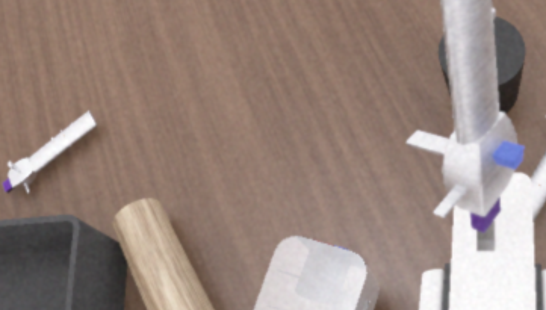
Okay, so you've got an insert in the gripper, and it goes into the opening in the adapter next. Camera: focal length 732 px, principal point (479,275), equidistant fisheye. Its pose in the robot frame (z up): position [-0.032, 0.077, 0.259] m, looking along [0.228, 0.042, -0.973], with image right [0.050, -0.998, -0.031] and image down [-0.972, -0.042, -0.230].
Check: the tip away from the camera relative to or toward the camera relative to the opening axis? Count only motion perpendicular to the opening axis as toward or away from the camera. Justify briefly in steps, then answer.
Tip at (486,220), opening at (485,236)
Gap along the axis ≈ 4.6 mm
Pushed straight in, it lands at (486,239)
Its miss has a component of 3.3 px toward the camera
Scale that way ≈ 5.33 px/mm
Offset = 3.3 / 5.33 = 0.6 mm
Answer: toward
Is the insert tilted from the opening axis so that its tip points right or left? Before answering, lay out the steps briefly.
Tip at (486,220)
30 mm back along its center line: (470,37)
If it were straight, that would be at (485,57)
The difference has a component of 15.2 px left
At about 8.63 px/mm, that's 15.2 / 8.63 = 1.8 mm
Its rear end leans asin(1.8 / 30) = 3° that way, so its tip points right
Answer: right
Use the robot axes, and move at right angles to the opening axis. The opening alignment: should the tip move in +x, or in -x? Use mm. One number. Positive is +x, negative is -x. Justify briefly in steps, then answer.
Move right ≈ -0.2 mm, along [0.05, -1.00, -0.02]
Move away from the camera ≈ 0.6 mm, along [0.93, 0.06, -0.35]
x: -0.2 × 0.05 + 0.6 × 0.93 = 0.5 mm
Answer: 0.5
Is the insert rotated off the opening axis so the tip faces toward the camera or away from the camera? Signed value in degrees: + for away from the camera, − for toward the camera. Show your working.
If it were straight, the insert would be seen about 38° from end-on
It's seen about 47° from end-on
Its rear end leans 47 - 38 = 9° away from the camera, so its tip points toward the camera
Answer: -9
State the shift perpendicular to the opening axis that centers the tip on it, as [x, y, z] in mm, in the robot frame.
[0.6, 0.2, -0.2]
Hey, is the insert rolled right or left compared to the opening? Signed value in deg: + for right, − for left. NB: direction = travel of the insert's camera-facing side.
-28
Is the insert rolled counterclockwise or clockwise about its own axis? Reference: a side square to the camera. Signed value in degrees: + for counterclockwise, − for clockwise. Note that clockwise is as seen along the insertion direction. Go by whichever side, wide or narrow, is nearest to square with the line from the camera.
-32
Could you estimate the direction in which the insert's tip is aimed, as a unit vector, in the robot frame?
[-0.48, -0.07, -0.87]
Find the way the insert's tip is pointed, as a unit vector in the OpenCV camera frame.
[0.07, 0.67, 0.74]
